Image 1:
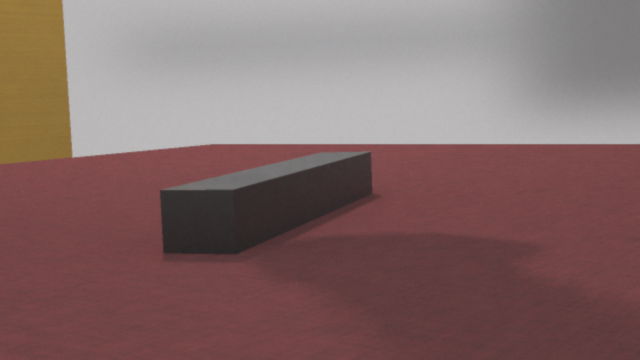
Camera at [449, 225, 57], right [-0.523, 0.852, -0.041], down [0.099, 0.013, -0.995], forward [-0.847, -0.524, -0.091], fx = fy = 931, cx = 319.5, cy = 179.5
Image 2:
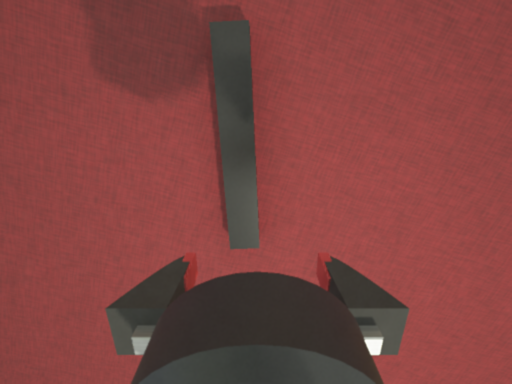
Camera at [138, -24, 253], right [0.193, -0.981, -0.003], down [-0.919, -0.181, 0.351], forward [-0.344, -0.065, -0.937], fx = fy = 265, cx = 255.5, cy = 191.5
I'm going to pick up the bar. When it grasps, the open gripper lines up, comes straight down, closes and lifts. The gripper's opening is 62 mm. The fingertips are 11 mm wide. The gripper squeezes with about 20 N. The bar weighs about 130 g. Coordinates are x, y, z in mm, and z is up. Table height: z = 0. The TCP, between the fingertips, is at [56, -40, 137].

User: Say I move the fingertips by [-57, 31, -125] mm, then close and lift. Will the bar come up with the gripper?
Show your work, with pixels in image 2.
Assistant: Open fingertips: [185, 231] and [246, 231]
Their height above the table: 12 mm
Way in: a finger hits the bar at [246, 231].
Answer: No

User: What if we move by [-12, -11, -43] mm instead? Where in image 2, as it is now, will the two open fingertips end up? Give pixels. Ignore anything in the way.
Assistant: [224, 242] and [314, 242]

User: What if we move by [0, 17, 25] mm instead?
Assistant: [145, 291] and [291, 291]
